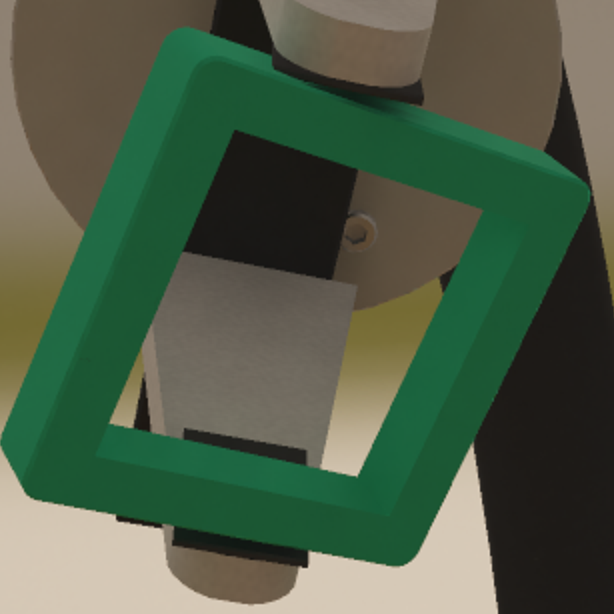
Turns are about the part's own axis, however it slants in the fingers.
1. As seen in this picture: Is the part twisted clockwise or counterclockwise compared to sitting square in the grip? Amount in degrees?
clockwise, 13.2 degrees
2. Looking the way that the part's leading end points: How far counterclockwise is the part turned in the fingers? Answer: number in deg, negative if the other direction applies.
13.2
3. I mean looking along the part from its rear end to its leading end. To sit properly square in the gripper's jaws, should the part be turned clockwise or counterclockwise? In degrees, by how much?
clockwise, 13.2 degrees
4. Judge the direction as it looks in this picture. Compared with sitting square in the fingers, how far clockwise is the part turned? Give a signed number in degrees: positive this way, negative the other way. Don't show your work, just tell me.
13.2
